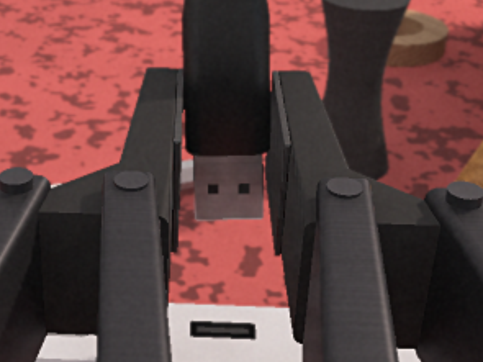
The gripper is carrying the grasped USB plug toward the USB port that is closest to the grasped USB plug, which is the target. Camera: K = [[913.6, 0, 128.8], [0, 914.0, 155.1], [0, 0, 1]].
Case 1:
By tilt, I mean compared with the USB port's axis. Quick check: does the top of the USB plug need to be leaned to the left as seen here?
No.

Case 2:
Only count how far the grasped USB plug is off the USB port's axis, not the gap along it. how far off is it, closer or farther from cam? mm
farther, 3.0 mm

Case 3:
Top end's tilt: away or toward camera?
away

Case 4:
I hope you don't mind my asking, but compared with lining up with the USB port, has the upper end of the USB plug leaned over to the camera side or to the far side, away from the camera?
Far side

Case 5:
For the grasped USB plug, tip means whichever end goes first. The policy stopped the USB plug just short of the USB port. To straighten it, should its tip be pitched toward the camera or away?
Its tip should be pitched away from the camera.
